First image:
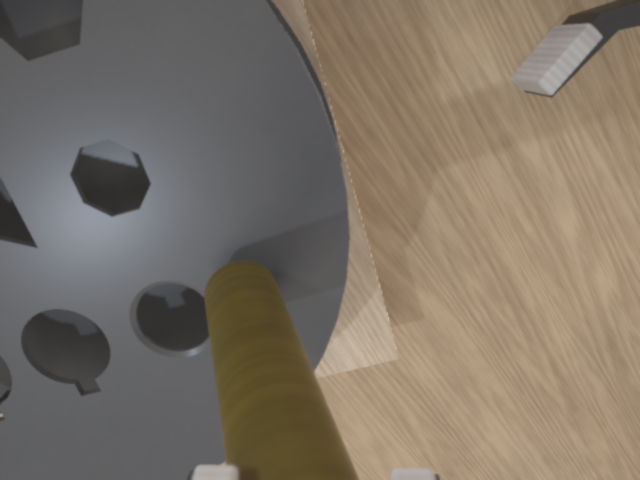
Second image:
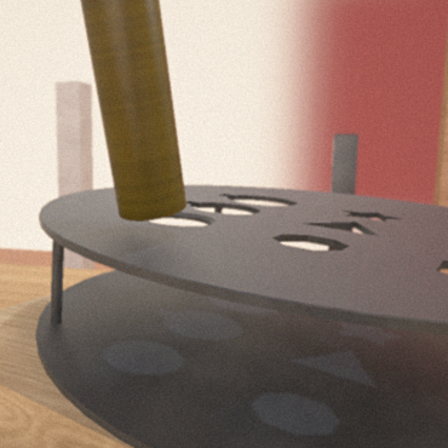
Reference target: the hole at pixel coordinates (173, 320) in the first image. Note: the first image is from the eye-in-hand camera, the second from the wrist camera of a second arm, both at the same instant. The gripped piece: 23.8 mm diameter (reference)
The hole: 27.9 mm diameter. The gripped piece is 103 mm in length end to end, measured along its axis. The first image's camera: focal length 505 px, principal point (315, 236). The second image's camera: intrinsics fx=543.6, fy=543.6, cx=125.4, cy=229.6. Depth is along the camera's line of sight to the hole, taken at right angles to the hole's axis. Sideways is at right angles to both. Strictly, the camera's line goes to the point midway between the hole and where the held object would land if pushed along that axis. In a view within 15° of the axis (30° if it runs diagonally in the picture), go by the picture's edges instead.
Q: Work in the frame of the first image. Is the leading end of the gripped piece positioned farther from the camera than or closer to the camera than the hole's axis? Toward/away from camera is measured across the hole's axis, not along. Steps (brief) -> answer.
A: The first image: tip at (241, 293), hole at (173, 320)
The second image: tip at (152, 208), hole at (176, 218)
Let g be the gap along the axis, d the offset away from the first image's camera, and s the offset to the right in the first image
s ≈ 17.5 mm
In the first image it looks -16.6 mm out along the axis: 0.57 g + 0.82 d - 0.07 s = -16.6
In the second image it looks 2.6 mm out along the axis: 0.98 g + 0.16 d - 0.06 s = 2.6
Solving: g = 7.7 mm, d = -24.1 mm
=> Closer
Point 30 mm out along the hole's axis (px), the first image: (147, 372)
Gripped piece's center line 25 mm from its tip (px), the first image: (252, 334)
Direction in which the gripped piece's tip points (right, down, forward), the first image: [-0.26, -0.37, 0.89]
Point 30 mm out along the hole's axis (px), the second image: (182, 142)
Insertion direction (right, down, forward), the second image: [-0.06, 0.98, 0.20]
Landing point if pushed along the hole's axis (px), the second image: (151, 230)
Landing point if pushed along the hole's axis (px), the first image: (244, 283)
